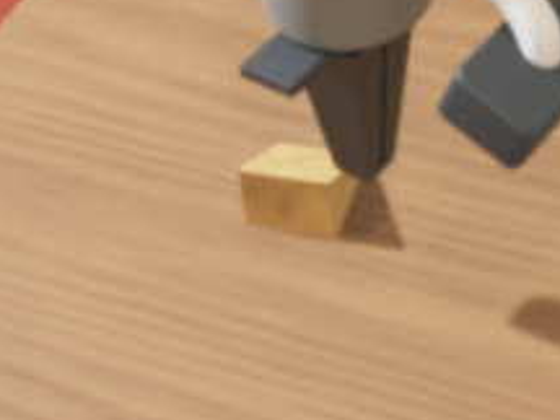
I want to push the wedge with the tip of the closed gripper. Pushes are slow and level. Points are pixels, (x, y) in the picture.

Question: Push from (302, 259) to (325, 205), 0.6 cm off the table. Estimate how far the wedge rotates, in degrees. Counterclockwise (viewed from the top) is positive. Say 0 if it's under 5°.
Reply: 28
